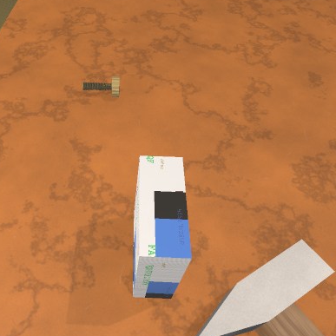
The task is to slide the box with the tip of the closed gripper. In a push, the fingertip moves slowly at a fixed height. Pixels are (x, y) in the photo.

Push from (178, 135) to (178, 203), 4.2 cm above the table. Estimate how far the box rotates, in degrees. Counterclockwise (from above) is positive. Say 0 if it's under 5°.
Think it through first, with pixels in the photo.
In the photo, it goes mostly down.
The center of mass is at (156, 230). Projected to the push's height, it's at (157, 225).
The push's line passes right of the center of mass.
Pushing down, right of the center of mass, turns it clockwise.
Answer: -7
